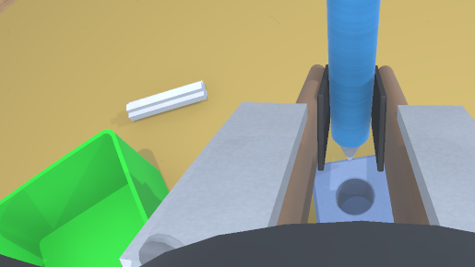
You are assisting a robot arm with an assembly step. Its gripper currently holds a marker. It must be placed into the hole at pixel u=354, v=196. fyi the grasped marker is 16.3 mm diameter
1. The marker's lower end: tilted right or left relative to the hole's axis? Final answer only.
left

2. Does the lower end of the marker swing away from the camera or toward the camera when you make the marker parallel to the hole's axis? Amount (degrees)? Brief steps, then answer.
If it were straight, the marker would be seen about 22° from end-on
It's seen about 31° from end-on
Its back end leans 31 - 22 = 9° away from the camera, so its lower end points toward the camera
Answer: away, 9°

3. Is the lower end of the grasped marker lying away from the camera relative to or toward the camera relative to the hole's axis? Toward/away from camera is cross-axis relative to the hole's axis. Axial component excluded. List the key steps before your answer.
Lower end at (349, 159), hole at (354, 196)
Gap along the axis ≈ 3.8 mm
Pushed straight in, it lands at (350, 162)
Its miss has a component of 34.2 px away from the camera
Scale that way ≈ 2.02 px/mm
Offset = 34.2 / 2.02 = 16.9 mm
Answer: away
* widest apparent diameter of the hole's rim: 39 px
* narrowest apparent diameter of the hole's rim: 36 px
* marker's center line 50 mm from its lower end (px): (351, 88)
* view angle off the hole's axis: 17°
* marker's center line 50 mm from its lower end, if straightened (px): (342, 107)
